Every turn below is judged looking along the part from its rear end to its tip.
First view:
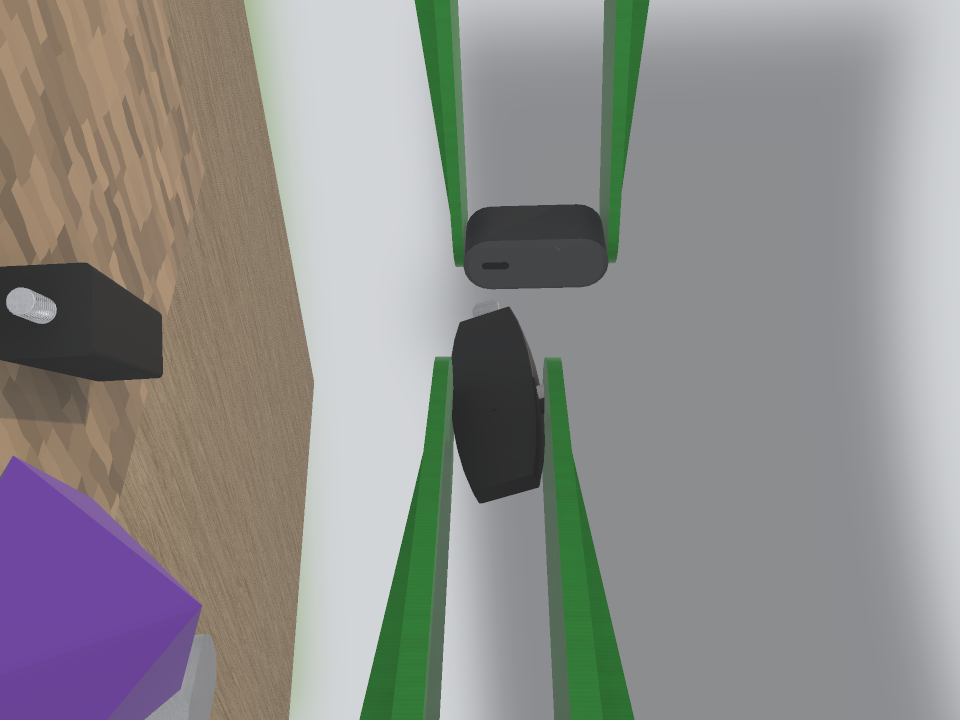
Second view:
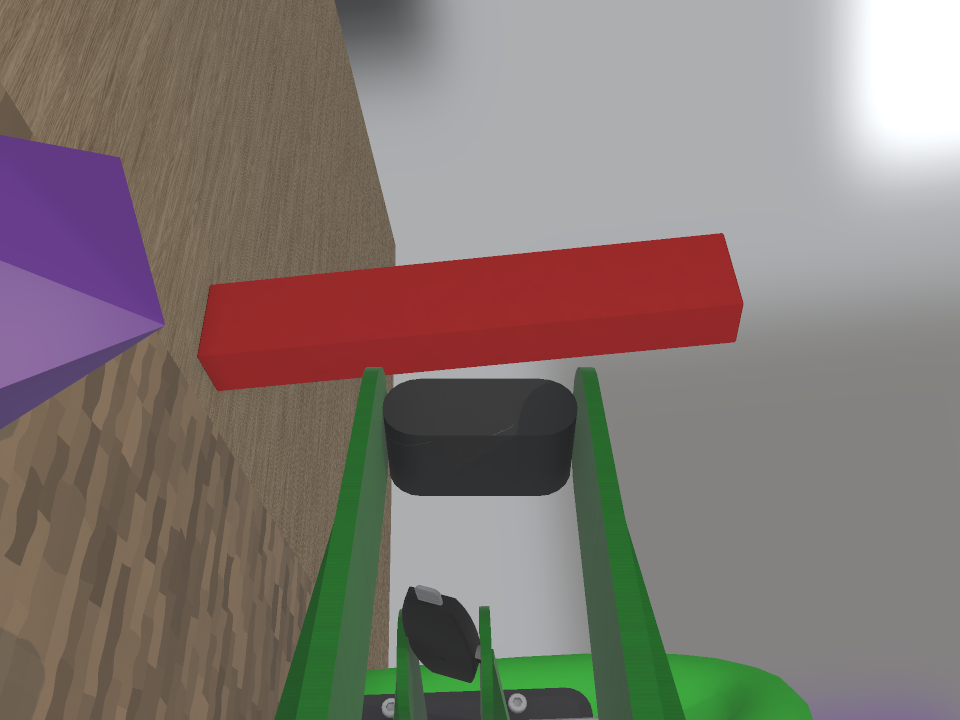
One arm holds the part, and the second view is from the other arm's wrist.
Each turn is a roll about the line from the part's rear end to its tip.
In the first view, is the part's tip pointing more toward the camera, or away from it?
Away
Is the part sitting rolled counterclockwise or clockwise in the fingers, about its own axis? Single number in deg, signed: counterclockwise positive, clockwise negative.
19.3
